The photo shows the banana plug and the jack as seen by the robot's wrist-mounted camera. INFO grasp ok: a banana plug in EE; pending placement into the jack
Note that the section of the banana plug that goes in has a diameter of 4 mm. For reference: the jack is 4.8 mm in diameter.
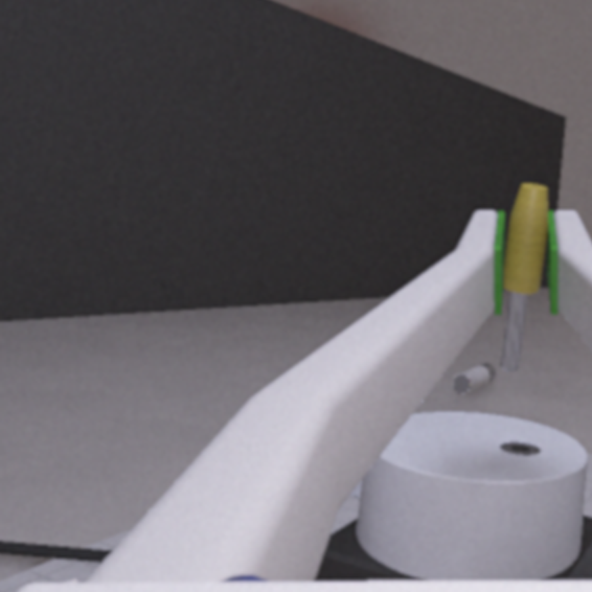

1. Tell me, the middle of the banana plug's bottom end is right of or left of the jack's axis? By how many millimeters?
left, 4.2 mm

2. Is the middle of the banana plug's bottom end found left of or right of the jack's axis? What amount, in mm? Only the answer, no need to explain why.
left, 4.2 mm

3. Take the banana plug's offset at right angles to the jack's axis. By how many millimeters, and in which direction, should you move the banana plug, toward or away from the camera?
21.9 mm away from the camera

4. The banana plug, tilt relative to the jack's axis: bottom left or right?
left

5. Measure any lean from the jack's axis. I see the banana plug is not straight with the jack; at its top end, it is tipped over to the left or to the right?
It is tipped to the right.

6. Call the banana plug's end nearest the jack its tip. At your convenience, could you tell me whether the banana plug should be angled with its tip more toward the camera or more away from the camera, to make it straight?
Toward

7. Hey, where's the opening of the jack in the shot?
(520, 448)

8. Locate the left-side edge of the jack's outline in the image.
(510, 447)

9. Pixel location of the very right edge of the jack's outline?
(530, 449)

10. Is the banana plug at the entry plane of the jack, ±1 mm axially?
no

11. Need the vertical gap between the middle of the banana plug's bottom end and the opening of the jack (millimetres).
22.4 mm

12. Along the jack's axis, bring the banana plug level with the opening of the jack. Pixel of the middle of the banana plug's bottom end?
(498, 478)
